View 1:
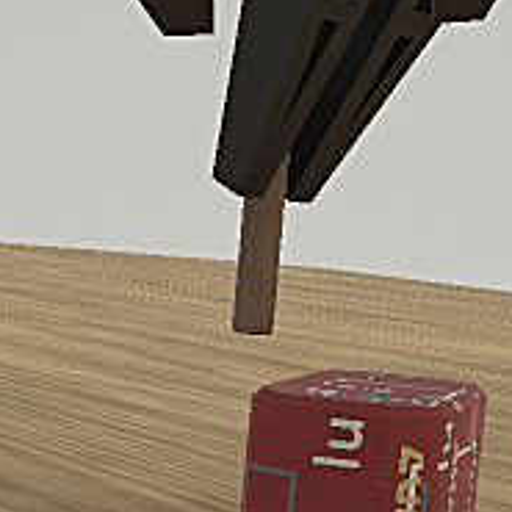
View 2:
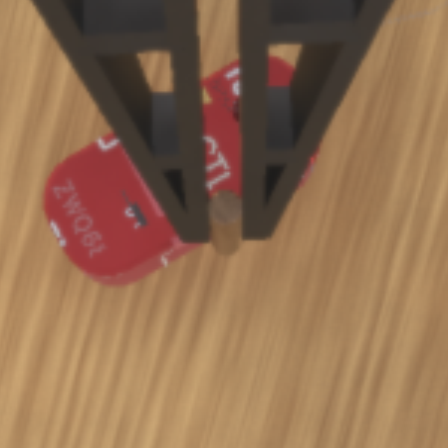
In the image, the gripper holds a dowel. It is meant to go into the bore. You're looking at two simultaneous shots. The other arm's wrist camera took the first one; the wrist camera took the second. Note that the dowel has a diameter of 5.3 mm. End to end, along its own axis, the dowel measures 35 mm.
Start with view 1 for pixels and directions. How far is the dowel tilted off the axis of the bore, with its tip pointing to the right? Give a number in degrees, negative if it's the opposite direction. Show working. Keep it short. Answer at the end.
Tip at (252, 333)
10 mm back along its center line: (259, 255)
If it were straight, that would be at (259, 255)
The difference has a component of 0.0 px to the left
At about 7.86 px/mm, that's 0.0 / 7.86 = 0.0 mm
Its tail end leans asin(0.0 / 10) = 0° that way
Final answer: 0
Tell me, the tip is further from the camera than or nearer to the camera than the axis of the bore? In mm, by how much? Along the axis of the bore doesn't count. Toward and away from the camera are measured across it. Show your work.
View 1: tip at (252, 333), bore at (377, 396)
View 2: tip at (226, 241), bore at (247, 109)
Let g be the gap along the axis, d the offset away from view 1's camera, and s the offset to the right in view 1
s ≈ -16.2 mm
In view 1 it looks 6.4 mm out along the axis: 1.0 g + 0.08 d = 6.4
In view 2 it looks -2.7 mm across the axis (right is positive): -0.73 d - 0.68 s = -2.7
Solving: g = 4.9 mm, d = 18.8 mm
Final answer: further, 18.8 mm
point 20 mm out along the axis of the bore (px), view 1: (395, 227)
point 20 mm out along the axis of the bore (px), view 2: (249, 77)
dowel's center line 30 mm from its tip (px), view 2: (225, 212)
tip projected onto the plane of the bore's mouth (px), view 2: (226, 245)
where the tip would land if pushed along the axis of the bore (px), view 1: (248, 372)
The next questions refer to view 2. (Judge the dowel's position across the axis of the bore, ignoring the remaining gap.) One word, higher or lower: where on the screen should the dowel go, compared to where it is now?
higher
